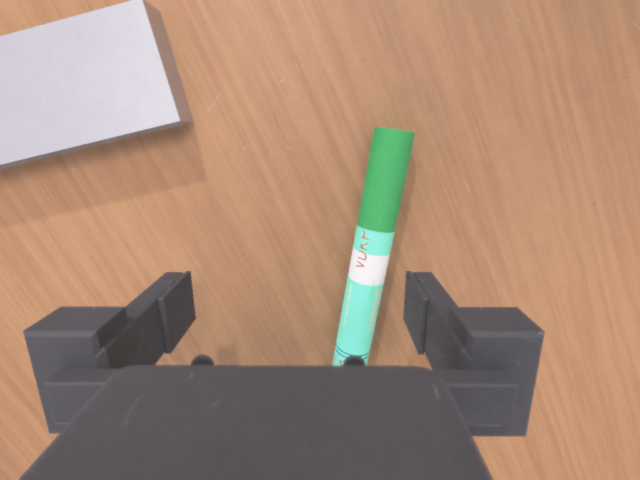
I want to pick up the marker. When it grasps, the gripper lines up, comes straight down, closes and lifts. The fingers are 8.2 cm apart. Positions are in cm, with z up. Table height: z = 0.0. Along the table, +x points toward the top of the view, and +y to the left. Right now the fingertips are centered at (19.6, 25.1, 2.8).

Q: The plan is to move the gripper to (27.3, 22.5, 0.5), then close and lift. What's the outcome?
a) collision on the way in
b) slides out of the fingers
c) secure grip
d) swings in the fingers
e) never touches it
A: e

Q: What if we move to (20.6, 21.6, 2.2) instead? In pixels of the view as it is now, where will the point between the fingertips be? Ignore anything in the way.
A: (386, 264)

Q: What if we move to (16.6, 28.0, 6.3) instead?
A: (202, 423)

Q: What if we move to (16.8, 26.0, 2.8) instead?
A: (276, 358)
